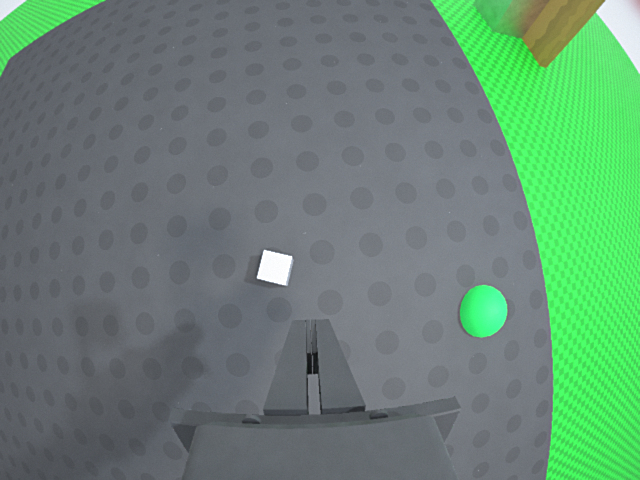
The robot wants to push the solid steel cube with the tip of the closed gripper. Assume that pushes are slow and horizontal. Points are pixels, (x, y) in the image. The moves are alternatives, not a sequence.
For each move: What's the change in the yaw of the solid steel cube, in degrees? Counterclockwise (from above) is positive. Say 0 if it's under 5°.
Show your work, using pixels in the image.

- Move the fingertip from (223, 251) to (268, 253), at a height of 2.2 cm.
Center of mass: (276, 268)
Looking along the push, its line passes 1.4 cm left of the center of mass.
Pushing on the left turns it clockwise.
Answer: -15

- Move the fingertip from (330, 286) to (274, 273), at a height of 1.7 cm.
Center of mass: (276, 268)
Looking along the push, its line passes 0.5 cm left of the center of mass.
Pushing on the left turns it clockwise.
Answer: -24

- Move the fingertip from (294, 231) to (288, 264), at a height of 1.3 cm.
Center of mass: (276, 268)
Looking along the push, its line passes 1.1 cm left of the center of mass.
Pushing on the left turns it clockwise.
Answer: -48

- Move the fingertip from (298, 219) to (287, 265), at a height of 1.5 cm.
Center of mass: (276, 268)
Looking along the push, its line passes 1.1 cm left of the center of mass.
Pushing on the left turns it clockwise.
Answer: -49
